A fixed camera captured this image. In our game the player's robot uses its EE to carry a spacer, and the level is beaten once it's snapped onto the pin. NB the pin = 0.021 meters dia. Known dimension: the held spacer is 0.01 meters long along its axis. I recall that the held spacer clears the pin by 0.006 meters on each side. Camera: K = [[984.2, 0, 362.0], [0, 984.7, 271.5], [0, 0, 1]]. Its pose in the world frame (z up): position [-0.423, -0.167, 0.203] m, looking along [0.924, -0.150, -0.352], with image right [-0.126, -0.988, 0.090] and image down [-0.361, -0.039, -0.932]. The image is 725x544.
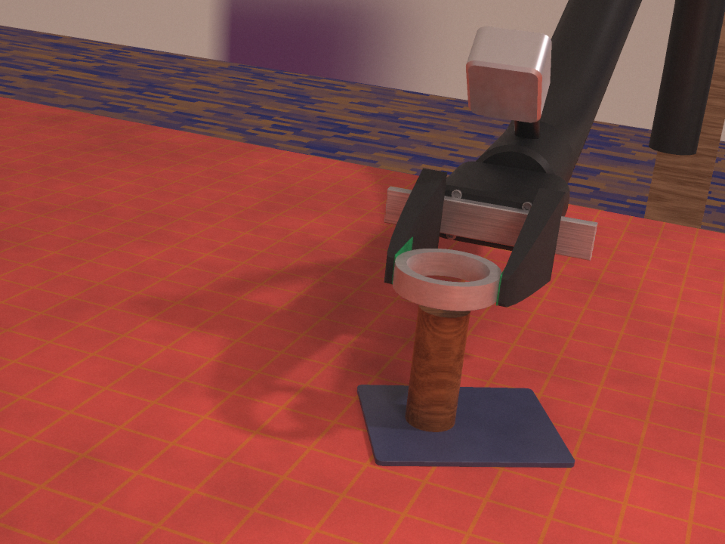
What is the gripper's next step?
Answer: It's lined up and straight, so guide it straight on.

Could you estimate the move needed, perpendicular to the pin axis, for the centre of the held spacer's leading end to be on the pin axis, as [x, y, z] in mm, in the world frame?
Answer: [0.6, -0.8, 0.0]

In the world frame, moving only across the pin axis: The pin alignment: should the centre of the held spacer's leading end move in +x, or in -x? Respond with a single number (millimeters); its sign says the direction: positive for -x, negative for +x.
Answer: -0.6

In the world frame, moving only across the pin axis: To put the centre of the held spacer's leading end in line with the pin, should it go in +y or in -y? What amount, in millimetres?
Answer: 0.8 mm -y

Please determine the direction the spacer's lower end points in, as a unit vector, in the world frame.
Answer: [0.00, 0.00, -1.00]
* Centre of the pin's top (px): x=444, y=307
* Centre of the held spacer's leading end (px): x=445, y=290
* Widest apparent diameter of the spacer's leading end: 106 px
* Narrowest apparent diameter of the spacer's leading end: 38 px
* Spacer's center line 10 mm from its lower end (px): x=448, y=266
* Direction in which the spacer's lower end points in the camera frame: [-0.09, 0.93, 0.35]
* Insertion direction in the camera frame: [-0.09, 0.93, 0.35]
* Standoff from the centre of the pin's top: 7.5 mm
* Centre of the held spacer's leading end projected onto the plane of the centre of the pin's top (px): x=443, y=307
